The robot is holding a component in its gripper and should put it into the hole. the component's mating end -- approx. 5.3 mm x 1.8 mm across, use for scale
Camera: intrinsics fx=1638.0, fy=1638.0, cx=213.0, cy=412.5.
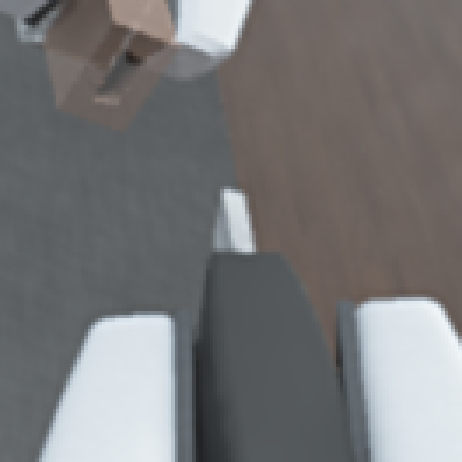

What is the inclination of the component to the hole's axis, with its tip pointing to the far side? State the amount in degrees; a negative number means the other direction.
5
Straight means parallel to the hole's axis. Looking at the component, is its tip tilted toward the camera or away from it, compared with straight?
away
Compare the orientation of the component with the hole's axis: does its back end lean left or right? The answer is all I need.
Left
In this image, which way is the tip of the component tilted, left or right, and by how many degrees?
Right, 5 degrees
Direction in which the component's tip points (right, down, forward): [-0.11, -0.71, 0.70]
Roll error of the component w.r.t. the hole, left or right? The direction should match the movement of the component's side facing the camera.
Left
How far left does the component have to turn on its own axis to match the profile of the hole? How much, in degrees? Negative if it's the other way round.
-24
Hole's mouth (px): (119, 78)
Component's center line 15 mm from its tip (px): (250, 331)
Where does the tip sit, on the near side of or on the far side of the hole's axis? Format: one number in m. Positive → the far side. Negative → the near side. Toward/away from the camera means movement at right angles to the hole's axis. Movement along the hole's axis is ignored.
0.003
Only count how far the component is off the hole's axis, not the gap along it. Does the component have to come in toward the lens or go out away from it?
in
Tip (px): (228, 213)
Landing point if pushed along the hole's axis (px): (188, 86)
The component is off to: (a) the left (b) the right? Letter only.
b
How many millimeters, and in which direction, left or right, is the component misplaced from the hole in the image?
6 mm, right
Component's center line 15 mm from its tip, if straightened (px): (267, 337)
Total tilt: 7 deg
